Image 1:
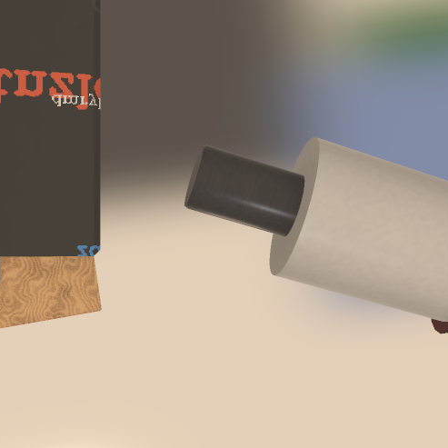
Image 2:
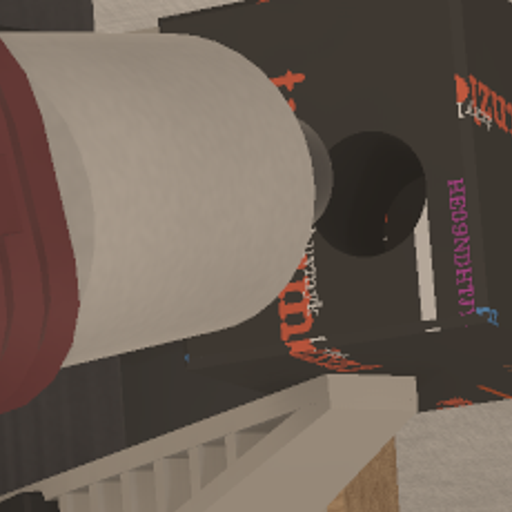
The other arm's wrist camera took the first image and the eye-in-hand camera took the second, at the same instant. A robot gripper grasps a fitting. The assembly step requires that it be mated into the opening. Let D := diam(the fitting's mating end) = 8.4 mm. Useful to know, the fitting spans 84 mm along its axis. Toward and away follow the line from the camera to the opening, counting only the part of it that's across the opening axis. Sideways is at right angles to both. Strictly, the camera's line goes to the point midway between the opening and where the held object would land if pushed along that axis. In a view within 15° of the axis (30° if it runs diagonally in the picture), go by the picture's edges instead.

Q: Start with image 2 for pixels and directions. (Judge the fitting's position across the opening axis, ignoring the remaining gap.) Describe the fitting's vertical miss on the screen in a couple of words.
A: Too far down

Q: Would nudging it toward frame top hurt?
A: No
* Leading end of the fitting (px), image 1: [193, 175]
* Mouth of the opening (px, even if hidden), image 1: [90, 163]
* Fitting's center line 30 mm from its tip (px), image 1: [408, 240]
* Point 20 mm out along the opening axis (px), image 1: [252, 168]
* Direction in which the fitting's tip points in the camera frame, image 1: [-0.90, -0.28, -0.33]
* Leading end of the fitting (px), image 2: [280, 174]
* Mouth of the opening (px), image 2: [367, 194]
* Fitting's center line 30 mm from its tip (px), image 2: [28, 202]
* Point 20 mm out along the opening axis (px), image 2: [238, 126]
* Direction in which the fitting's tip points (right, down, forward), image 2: [0.29, -0.23, 0.93]
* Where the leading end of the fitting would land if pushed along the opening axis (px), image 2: [356, 212]
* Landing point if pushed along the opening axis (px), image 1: [91, 173]

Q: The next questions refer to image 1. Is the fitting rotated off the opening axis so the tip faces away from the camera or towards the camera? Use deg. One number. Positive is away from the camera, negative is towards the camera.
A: 5
